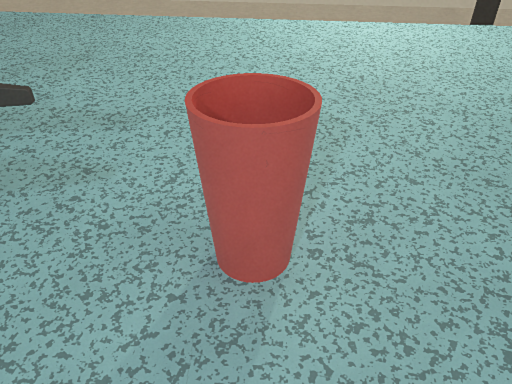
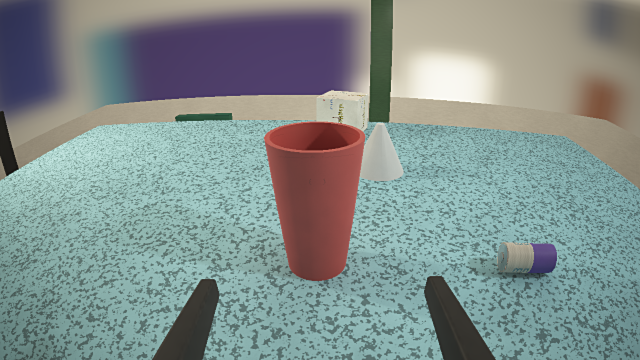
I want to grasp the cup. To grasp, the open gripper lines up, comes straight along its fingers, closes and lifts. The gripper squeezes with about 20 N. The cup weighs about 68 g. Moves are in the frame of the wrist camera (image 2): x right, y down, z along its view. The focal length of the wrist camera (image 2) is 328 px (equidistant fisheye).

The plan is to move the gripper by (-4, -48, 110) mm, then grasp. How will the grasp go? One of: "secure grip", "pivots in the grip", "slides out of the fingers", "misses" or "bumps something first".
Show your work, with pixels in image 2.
Open fingertips: (259, 167) and (371, 165)
Their height above the table: 93 mm
Way in: clear.
The fingers overlap it by 21 mm from their tips.
Width at the pads: 60 mm
Once gripped, the pads press on it about 20° from head-on.
Weight: about 68 g
Center of mass: (316, 206)
The pads can hold that.
Answer: secure grip
